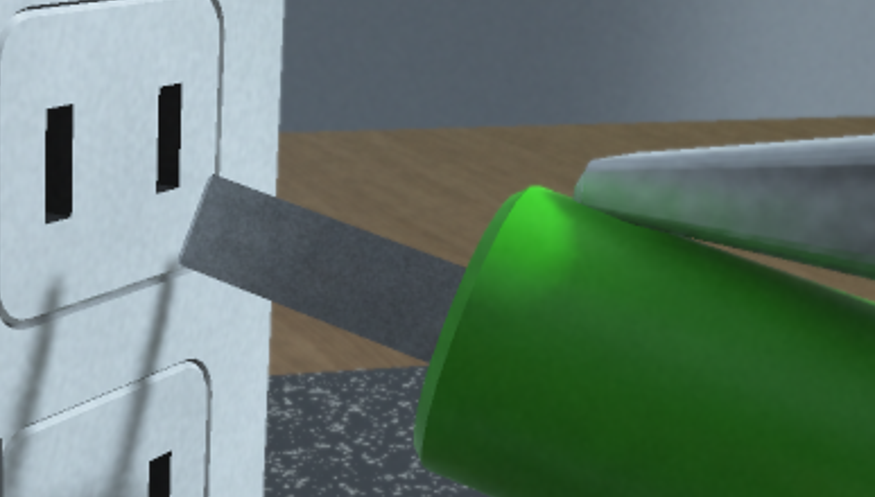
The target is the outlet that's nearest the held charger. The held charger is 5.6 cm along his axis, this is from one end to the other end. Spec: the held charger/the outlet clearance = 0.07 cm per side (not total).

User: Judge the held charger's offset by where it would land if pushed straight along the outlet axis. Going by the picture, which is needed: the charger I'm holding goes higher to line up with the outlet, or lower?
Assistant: higher
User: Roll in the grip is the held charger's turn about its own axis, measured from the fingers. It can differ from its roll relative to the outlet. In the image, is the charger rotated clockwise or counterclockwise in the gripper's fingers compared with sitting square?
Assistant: clockwise
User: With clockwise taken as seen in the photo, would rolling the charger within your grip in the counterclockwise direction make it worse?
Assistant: No
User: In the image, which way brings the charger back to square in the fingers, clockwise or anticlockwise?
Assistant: anticlockwise
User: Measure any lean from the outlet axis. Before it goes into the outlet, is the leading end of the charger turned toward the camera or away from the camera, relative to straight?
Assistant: toward
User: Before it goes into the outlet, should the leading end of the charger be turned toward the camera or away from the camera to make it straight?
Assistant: away
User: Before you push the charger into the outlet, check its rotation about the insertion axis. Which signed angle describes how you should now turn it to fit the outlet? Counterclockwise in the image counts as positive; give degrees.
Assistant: +19.1°
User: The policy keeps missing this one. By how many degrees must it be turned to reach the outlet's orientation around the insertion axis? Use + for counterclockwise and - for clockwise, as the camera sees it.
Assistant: 19.1°
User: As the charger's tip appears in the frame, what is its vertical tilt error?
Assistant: Tip tilted up
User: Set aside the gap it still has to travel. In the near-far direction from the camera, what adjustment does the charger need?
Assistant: Move it nearer the camera.
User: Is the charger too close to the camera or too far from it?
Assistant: Too far
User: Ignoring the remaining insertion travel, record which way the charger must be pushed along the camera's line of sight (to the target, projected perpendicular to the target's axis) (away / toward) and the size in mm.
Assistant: Toward, 5.0 mm
